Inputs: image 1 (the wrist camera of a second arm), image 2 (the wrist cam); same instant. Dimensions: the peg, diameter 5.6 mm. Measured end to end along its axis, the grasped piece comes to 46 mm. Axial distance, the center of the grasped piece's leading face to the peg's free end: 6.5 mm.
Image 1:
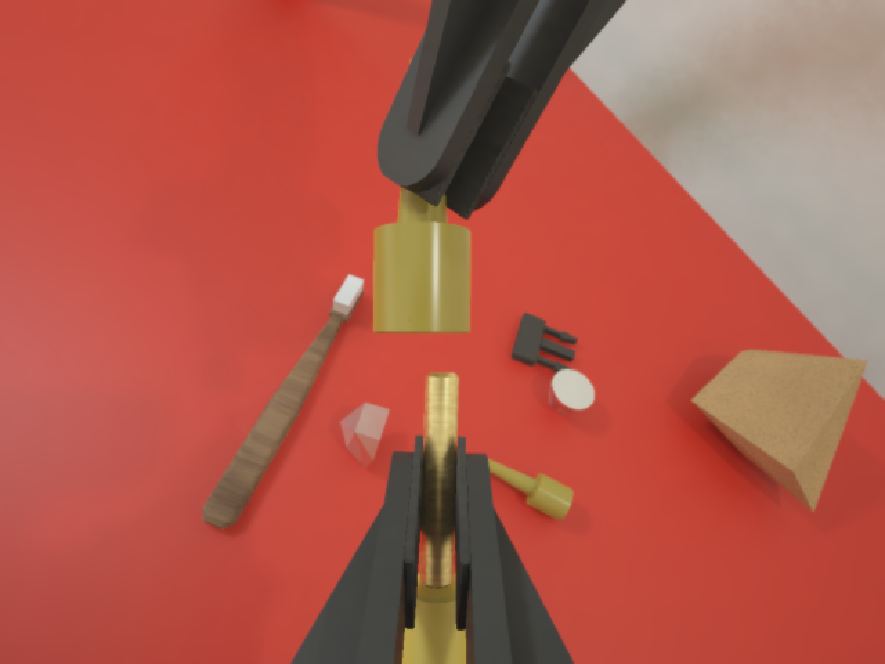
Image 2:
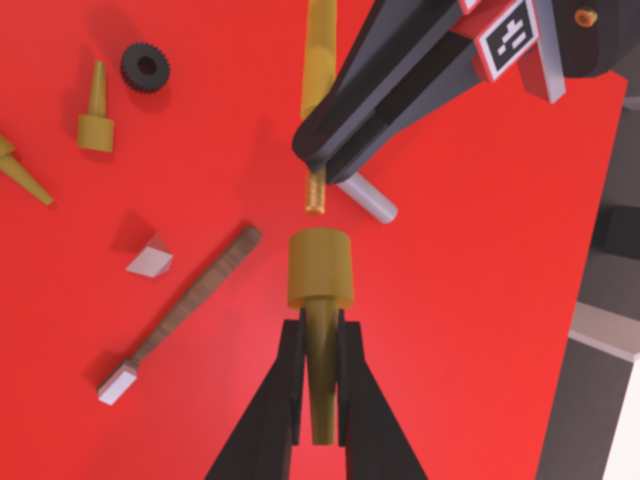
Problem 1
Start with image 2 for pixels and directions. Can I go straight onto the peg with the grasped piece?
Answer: No. Swing the grasped piece's tail end 3 degrees left, pivoting on its leading end. Move the grasped piece 1.7 mm left and 3.2 mm towards the camera. Then guide it straight on.
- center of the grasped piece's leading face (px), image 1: (422, 333)
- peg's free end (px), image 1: (442, 372)
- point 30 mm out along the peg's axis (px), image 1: (446, 196)
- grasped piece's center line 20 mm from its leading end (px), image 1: (422, 215)
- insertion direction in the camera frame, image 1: [-0.03, 1.00, -0.07]
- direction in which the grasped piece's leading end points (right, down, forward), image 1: [0.00, 1.00, -0.02]
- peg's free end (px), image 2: (313, 213)
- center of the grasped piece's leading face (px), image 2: (319, 241)
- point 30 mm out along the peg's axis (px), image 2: (309, 328)
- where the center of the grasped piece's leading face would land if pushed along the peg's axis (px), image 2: (319, 219)
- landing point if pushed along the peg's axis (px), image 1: (420, 371)
